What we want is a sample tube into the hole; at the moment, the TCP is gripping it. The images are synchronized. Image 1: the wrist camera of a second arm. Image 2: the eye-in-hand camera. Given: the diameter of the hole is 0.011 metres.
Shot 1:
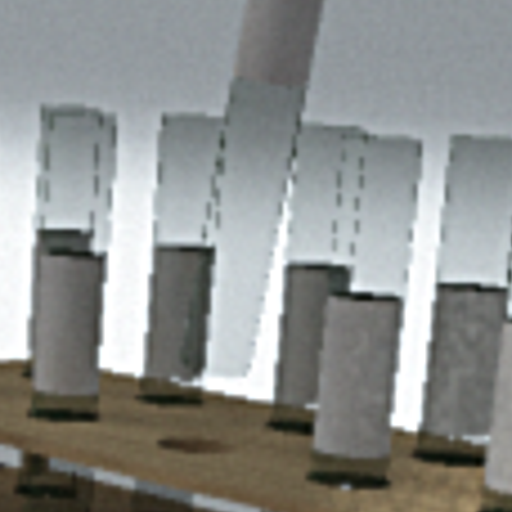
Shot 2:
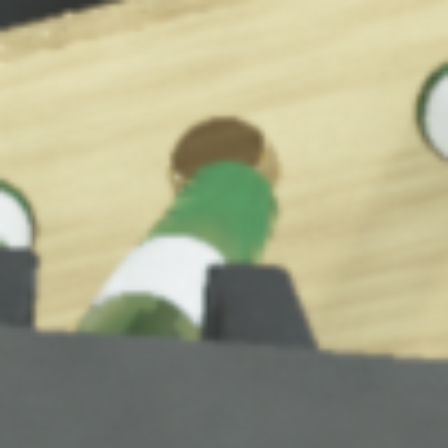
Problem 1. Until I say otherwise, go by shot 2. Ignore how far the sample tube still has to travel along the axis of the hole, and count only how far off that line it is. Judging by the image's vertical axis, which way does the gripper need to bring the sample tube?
Up
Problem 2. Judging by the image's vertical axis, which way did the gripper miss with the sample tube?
Down
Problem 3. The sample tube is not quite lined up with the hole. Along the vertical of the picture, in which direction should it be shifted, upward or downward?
Upward
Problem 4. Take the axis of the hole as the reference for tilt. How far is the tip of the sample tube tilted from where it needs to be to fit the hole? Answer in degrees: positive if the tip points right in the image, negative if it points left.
+8.9°
